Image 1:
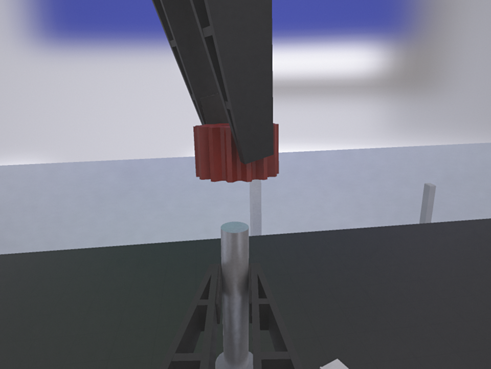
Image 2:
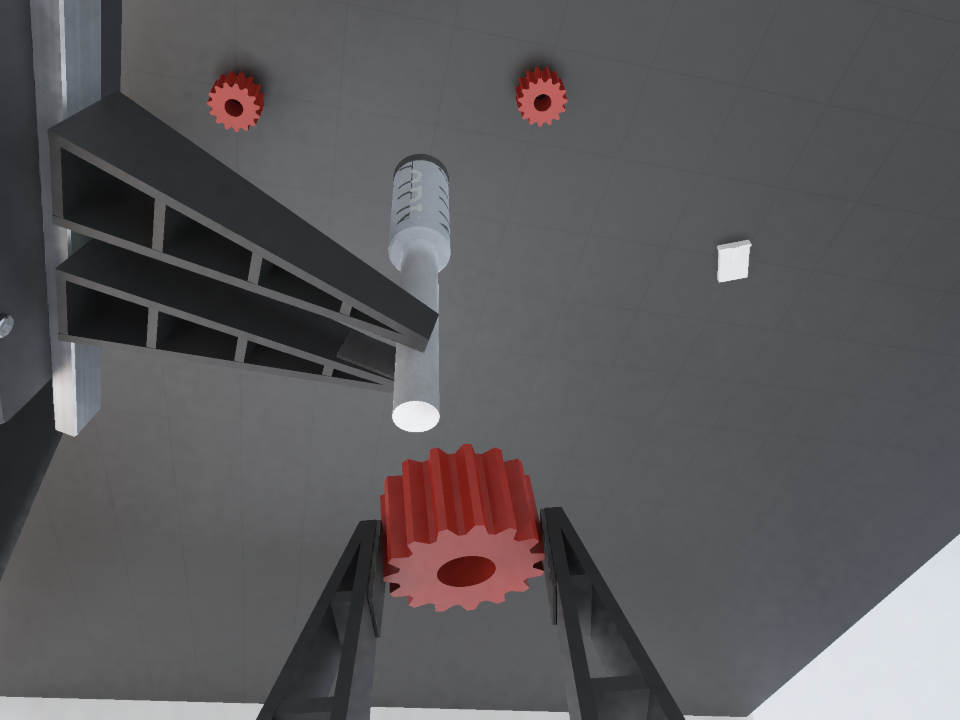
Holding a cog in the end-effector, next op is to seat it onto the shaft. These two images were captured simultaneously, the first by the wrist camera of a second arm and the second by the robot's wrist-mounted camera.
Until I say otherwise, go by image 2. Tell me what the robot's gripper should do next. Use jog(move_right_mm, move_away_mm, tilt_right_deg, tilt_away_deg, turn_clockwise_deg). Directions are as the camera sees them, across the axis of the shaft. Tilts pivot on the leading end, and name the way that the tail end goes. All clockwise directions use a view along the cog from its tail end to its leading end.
jog(-7.8, -3.3, -5, 0, 0)
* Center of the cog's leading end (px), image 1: (237, 174)
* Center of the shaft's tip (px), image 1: (234, 227)
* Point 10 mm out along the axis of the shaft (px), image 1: (234, 199)
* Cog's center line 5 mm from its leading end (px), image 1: (237, 159)
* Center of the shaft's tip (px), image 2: (416, 416)
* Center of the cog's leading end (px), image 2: (455, 492)
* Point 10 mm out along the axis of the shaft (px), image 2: (415, 455)
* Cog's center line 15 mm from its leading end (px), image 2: (465, 562)
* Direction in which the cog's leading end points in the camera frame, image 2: [-0.14, -0.70, 0.71]
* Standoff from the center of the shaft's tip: 16.2 mm
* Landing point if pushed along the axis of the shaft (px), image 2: (454, 427)
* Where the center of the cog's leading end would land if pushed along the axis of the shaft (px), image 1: (237, 217)

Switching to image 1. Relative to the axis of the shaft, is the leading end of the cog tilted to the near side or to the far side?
Near side

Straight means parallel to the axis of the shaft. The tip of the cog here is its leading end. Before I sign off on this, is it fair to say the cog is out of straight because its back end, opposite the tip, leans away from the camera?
Yes
